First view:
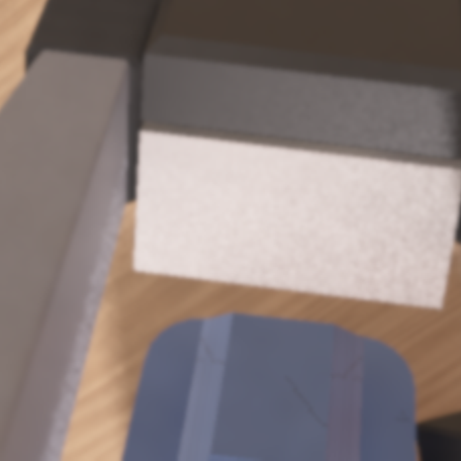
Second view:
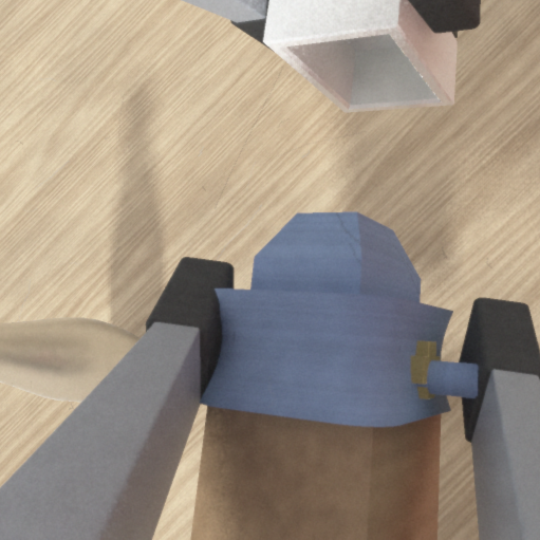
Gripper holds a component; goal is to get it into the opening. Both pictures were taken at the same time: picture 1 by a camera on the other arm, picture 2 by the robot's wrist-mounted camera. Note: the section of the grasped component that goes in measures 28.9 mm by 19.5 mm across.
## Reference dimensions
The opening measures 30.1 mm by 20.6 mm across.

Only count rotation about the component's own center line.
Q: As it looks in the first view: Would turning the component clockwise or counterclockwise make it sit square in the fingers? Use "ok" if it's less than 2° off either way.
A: Counterclockwise
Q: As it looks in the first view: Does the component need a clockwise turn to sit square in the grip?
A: No
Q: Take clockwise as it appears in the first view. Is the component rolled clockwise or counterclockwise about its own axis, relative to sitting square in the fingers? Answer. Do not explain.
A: Clockwise
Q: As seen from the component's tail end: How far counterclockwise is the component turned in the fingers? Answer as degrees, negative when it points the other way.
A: +25
